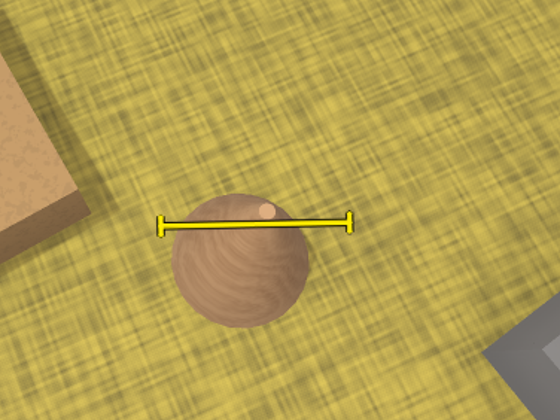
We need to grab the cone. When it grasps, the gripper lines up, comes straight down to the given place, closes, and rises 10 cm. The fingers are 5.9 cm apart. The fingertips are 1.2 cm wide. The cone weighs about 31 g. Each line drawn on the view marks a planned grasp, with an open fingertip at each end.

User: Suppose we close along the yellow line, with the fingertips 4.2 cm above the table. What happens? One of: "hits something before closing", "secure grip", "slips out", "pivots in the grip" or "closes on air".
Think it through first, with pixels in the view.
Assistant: Open fingertips: (160, 226) and (349, 222)
Way in: clear.
The fingers overlap it by 2.2 cm from their tips.
Width at the pads: 2.1 cm
Once gripped, the pads press on it about 20° from head-on.
Weight: about 31 g
Center of mass: (245, 248), 0.2 cm horizontally from the middle of where it's gripped
The pads can hold that.
Answer: secure grip
